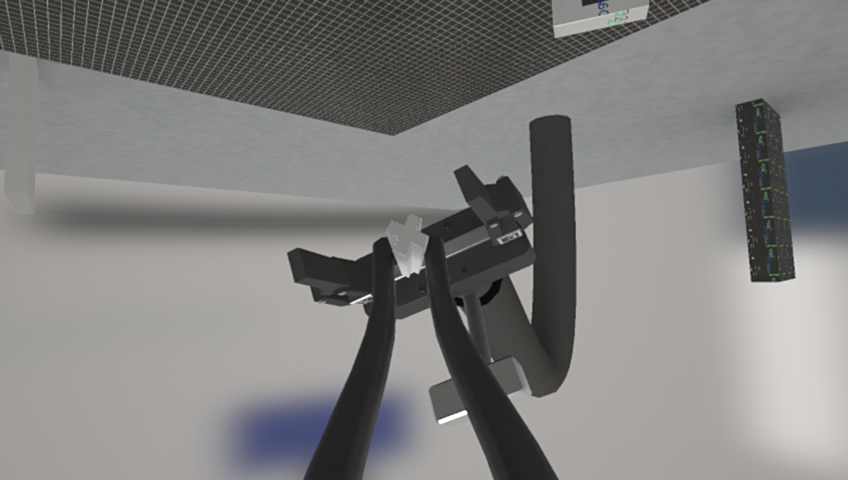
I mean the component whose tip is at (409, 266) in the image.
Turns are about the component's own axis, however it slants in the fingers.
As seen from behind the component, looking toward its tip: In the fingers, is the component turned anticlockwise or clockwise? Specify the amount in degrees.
Clockwise, 29°
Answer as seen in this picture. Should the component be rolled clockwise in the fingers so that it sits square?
No
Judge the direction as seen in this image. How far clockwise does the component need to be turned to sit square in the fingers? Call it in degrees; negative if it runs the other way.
-29
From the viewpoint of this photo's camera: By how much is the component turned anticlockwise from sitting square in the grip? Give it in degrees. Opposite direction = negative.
-29
